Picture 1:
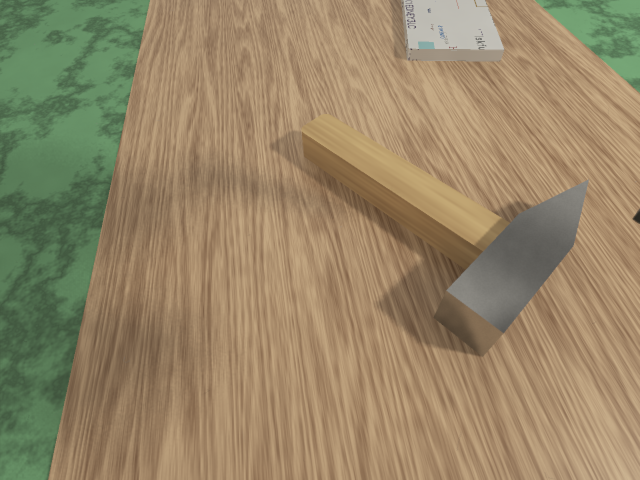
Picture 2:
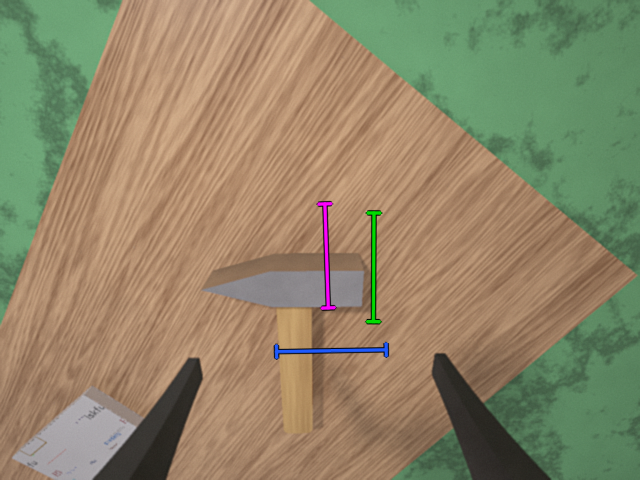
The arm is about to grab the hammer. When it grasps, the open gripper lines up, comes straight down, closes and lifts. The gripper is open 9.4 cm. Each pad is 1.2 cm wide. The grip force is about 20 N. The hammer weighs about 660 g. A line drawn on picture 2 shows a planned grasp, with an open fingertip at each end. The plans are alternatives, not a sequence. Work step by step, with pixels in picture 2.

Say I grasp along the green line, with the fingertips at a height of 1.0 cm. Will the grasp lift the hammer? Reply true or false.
Open fingertips: (373, 212) and (373, 321)
Way in: clear.
Between the pads: nothing. They close 0.4 cm to the side of it.
Answer: false

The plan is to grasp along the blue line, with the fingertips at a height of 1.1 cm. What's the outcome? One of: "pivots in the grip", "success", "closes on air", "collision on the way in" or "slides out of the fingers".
Open fingertips: (276, 351) and (386, 349)
Way in: clear.
The fingers overlap it by 1.1 cm from their tips.
Width at the pads: 3.2 cm
Once gripped, the pads press on it about 20° from head-on.
Weight: about 660 g
Center of mass: (298, 286), 6.6 cm horizontally from the middle of where it's gripped
That's more twist than the pads can resist.
Answer: pivots in the grip
